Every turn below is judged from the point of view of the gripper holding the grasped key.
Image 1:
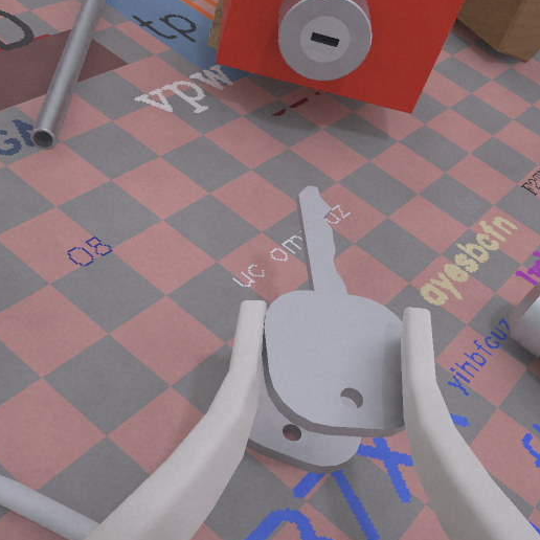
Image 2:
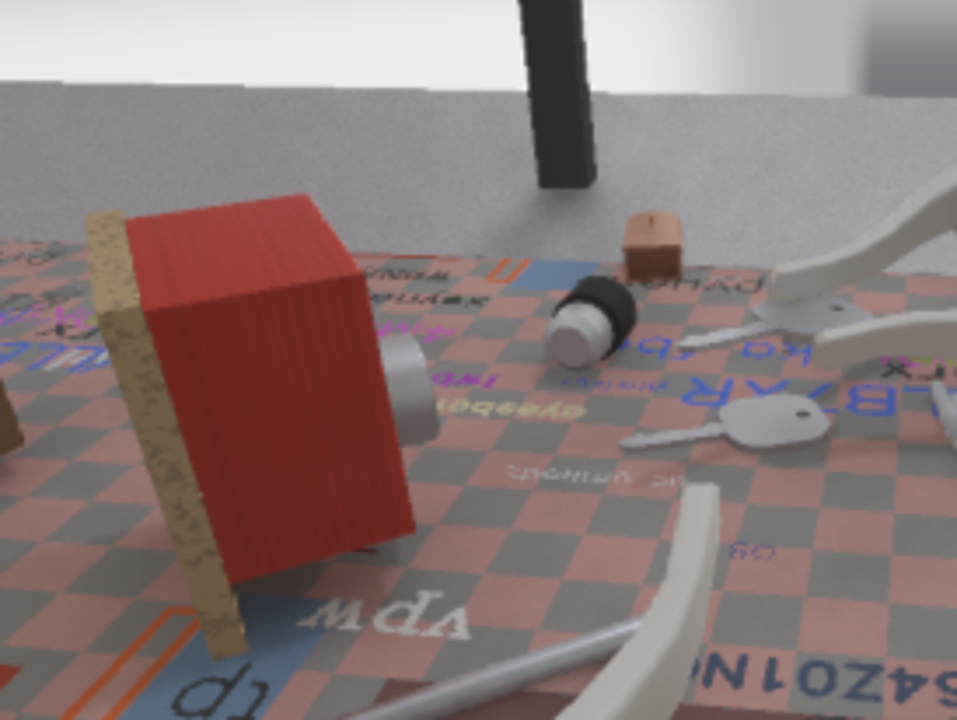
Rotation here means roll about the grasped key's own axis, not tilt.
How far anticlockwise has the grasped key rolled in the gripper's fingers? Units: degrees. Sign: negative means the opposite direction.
-18
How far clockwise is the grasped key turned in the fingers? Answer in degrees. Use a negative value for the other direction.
18
